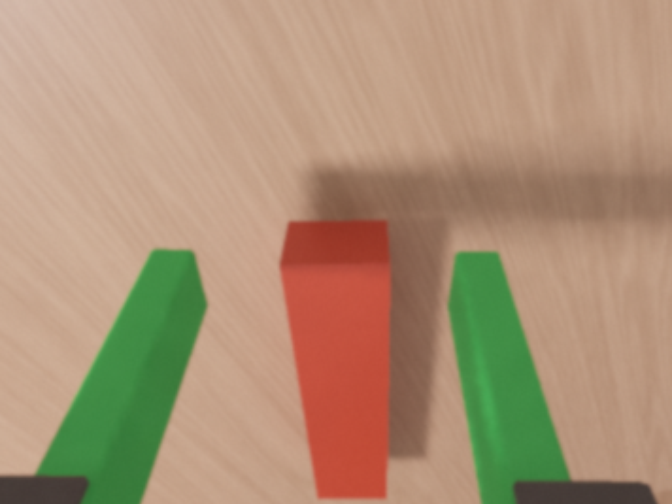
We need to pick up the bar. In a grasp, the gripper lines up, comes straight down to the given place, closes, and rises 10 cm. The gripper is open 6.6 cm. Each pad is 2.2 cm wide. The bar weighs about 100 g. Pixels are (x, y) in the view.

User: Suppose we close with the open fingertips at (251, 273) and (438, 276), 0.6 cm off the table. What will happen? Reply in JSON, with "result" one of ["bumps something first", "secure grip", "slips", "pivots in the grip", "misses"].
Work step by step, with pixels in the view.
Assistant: Way in: clear.
The fingers overlap it by 1.6 cm from their tips.
Width at the pads: 3.3 cm
Once gripped, the pads press on it head-on.
Weight: about 100 g
Center of mass: (346, 384), 5.6 cm horizontally from the middle of where it's gripped
The pads can hold that.
Answer: {"result": "secure grip"}
